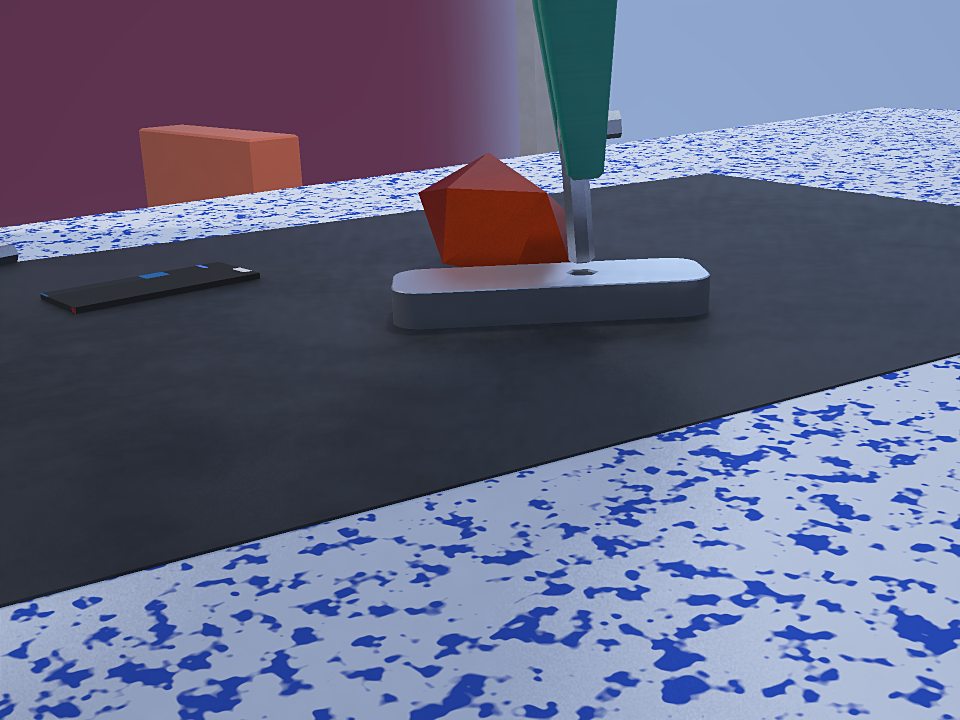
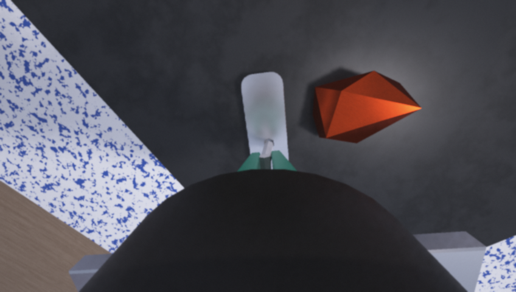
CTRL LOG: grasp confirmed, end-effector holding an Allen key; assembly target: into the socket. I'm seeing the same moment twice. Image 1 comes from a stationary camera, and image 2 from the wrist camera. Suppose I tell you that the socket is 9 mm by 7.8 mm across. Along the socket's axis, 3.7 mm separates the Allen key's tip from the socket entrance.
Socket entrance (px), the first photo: [582, 272]
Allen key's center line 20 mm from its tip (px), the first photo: [577, 197]
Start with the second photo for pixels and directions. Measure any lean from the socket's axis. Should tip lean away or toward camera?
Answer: toward
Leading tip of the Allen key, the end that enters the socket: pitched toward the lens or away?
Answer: Away
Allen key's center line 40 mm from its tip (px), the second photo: [265, 161]
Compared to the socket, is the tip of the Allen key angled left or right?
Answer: Right.
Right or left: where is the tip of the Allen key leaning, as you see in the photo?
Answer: right
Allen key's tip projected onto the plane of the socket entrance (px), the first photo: [582, 272]
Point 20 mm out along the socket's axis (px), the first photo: [581, 208]
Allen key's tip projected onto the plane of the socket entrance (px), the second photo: [269, 143]
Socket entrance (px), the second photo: [268, 143]
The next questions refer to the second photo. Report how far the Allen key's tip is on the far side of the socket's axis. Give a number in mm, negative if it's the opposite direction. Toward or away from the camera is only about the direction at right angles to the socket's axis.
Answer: 0.0
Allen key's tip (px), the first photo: [581, 260]
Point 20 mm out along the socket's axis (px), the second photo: [269, 151]
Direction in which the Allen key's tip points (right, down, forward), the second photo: [0.12, -0.28, 0.95]
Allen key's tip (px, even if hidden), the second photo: [269, 145]
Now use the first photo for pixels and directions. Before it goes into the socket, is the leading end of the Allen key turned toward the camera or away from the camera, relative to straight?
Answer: away
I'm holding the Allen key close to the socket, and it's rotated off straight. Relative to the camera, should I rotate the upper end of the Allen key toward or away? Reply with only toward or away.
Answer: away
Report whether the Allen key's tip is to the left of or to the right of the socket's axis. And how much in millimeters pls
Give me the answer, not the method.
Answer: 0.0 mm
